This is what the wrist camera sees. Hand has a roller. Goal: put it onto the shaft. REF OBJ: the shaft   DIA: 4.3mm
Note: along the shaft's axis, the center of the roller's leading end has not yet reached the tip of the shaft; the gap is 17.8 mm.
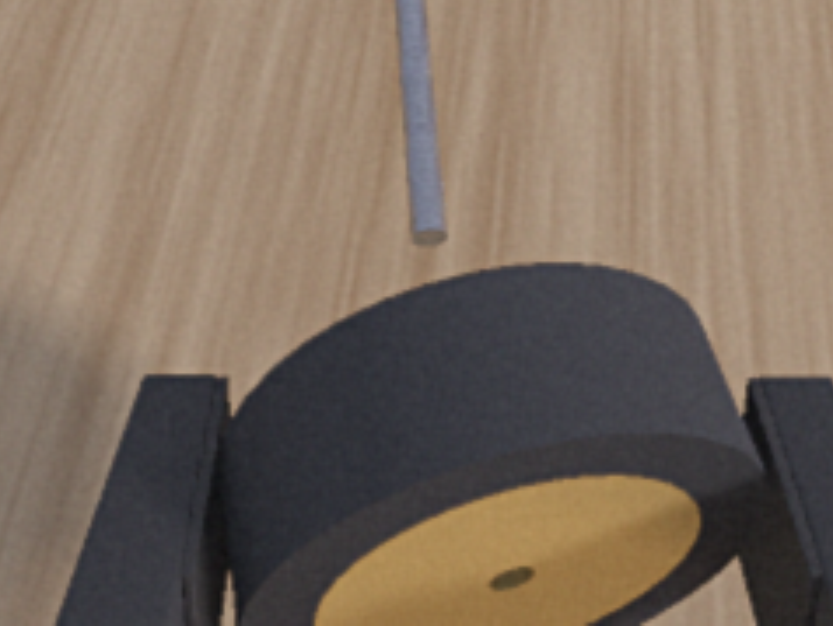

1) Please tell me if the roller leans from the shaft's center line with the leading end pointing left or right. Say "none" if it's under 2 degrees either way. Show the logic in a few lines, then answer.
Leading end at (467, 405)
10 mm back along its center line: (493, 504)
If it were straight, that would be at (477, 511)
The difference has a component of 15.7 px right
At about 10.22 px/mm, that's 15.7 / 10.22 = 1.5 mm
Its back end leans asin(1.5 / 10) = 9° that way, so its leading end points left
Final answer: left
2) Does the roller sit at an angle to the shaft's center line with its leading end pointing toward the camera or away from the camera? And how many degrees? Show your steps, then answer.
If it were straight, the roller would be seen about 70° from end-on
It's seen about 65° from end-on
Its back end leans 70 - 65 = 5° toward the camera, so its leading end points away from the camera
Final answer: 5 degrees away
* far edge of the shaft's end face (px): (430, 246)
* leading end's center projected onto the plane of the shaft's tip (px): (452, 241)
